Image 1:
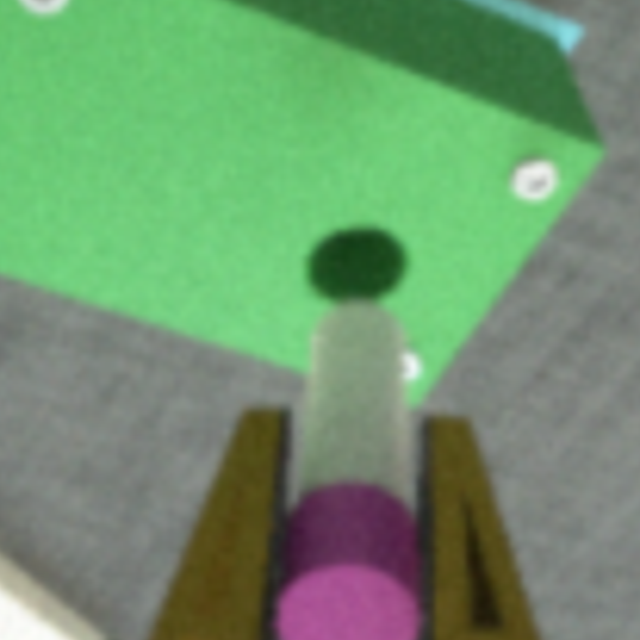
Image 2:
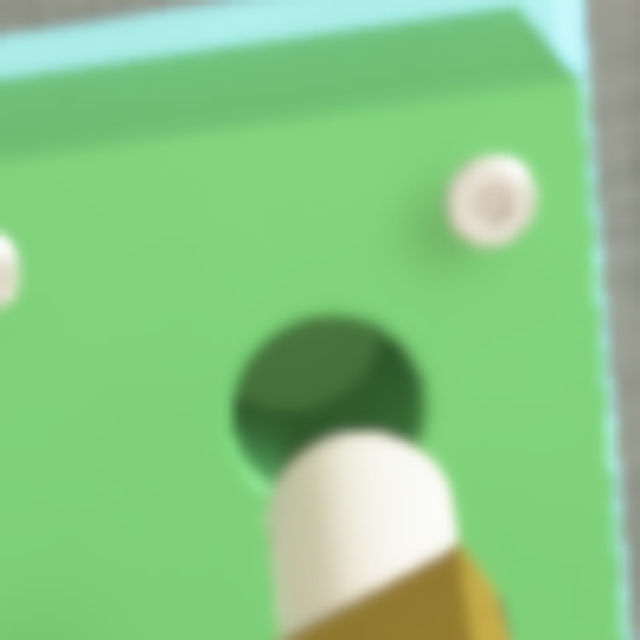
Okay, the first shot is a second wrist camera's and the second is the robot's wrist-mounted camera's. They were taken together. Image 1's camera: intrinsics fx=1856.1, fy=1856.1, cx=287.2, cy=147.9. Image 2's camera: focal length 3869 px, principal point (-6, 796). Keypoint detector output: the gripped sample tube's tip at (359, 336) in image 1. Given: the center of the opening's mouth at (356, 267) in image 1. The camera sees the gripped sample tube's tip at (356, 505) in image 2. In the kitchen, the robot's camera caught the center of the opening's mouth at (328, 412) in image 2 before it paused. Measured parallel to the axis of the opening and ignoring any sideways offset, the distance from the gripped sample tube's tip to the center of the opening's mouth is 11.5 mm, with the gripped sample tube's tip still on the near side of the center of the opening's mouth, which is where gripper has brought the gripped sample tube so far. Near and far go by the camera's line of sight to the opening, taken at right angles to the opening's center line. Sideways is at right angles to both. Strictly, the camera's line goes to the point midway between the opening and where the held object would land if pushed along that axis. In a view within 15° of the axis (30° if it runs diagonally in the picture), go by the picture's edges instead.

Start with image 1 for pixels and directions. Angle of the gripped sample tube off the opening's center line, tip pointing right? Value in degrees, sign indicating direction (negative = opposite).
8
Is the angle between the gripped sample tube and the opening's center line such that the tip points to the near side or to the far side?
far side
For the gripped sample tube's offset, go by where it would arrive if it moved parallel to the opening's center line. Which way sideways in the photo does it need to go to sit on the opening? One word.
right
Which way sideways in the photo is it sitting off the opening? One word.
left
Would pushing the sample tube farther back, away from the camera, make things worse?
No
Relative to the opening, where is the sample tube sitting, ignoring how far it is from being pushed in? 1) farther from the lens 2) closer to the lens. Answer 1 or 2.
2
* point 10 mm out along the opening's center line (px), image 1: (370, 331)
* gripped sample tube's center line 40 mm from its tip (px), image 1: (348, 608)
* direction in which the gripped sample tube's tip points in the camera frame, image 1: [0.06, -0.45, 0.89]
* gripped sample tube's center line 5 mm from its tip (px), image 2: (364, 557)
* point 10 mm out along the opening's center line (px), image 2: (350, 468)
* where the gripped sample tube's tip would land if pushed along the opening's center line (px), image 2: (330, 440)
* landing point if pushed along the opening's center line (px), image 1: (343, 262)
